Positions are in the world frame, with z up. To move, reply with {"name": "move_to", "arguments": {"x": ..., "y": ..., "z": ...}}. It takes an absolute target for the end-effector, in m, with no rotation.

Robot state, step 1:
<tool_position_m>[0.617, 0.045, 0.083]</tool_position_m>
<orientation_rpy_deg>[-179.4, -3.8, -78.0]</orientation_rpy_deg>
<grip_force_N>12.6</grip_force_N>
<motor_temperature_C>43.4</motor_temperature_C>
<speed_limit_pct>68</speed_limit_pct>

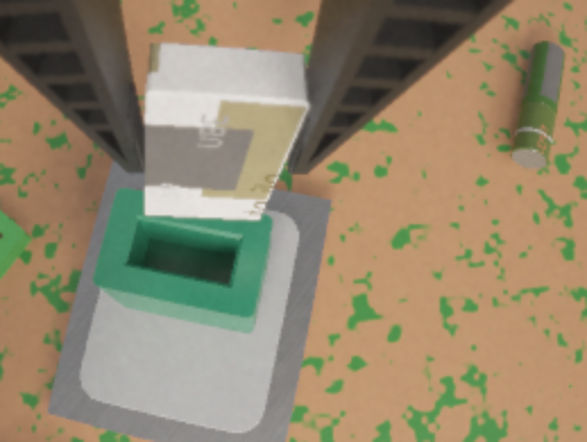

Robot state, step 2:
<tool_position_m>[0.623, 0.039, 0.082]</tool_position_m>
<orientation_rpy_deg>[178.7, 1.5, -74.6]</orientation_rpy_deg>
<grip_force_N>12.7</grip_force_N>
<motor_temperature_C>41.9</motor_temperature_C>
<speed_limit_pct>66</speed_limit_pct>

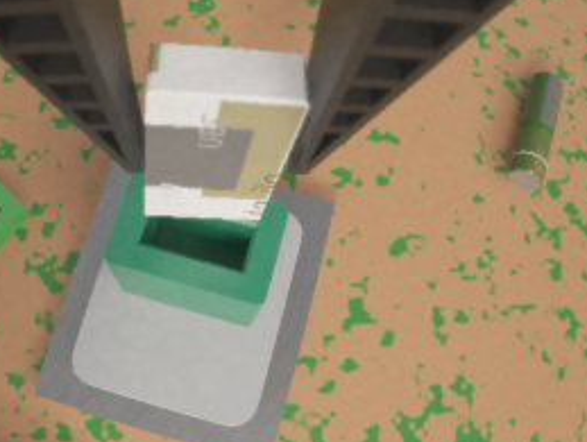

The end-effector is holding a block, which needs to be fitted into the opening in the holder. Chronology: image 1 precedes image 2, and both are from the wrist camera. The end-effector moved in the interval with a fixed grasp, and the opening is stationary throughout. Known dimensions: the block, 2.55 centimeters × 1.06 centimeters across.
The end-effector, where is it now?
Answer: [0.623, 0.039, 0.082]
